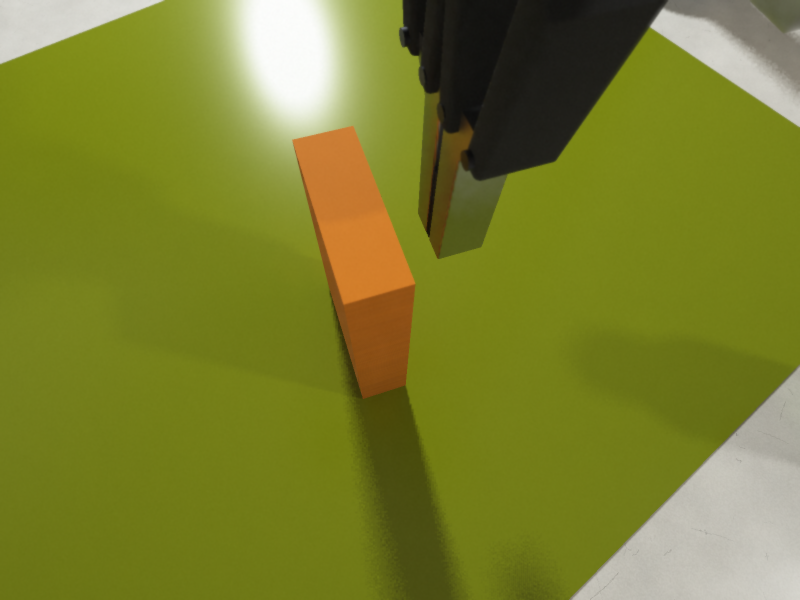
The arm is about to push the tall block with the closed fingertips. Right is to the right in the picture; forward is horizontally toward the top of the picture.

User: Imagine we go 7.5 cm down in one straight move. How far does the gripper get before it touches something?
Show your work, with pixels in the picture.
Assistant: Path of the gripper's tip: (449, 229) to (432, 316)
Height above the table: 6.9 cm to -0.6 cm
After 6.9 cm, a finger hits the table at (417, 313).
Answer: About 6.9 cm
